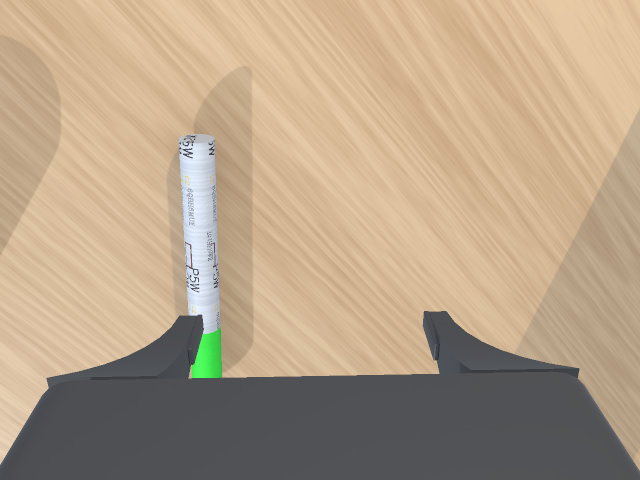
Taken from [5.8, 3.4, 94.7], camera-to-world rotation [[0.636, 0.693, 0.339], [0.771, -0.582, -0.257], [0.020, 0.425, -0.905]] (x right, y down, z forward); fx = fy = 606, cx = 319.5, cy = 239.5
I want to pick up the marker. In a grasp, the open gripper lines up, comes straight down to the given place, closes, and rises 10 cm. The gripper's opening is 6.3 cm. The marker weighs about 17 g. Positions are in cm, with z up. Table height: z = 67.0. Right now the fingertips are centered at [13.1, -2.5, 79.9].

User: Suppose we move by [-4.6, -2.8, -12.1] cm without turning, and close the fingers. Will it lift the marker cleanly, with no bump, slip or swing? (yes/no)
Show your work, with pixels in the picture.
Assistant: Open fingertips: [129, 144] and [268, 142]
Their height above the table: 0.8 cm
Way in: clear.
The fingers overlap it by 0.8 cm from their tips.
Width at the pads: 1.5 cm
Once gripped, the pads press on it about 5° from head-on.
Weight: about 17 g
Center of mass: [202, 275], 6.9 cm horizontally from the middle of where it's gripped
The pads can hold that.
Answer: yes
